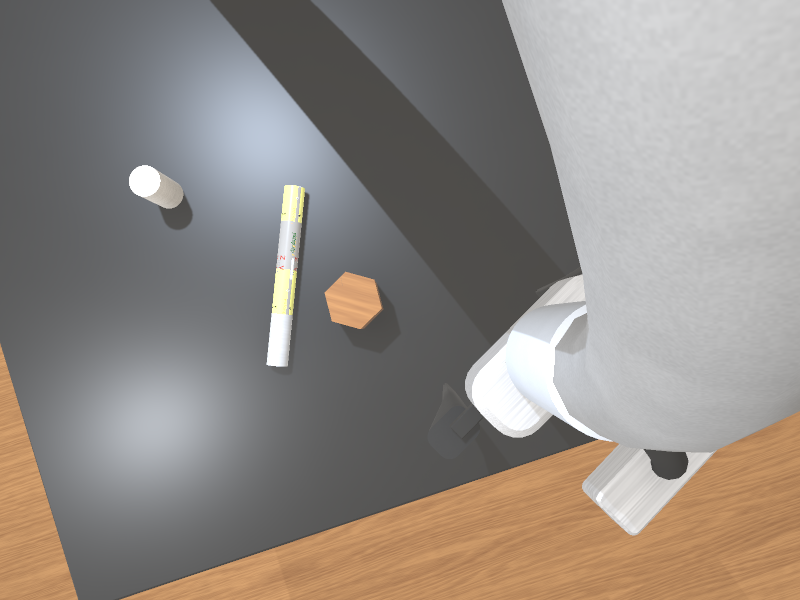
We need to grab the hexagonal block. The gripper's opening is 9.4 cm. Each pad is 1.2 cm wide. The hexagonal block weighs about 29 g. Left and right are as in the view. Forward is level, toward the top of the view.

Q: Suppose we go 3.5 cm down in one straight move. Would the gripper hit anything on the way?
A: Yes
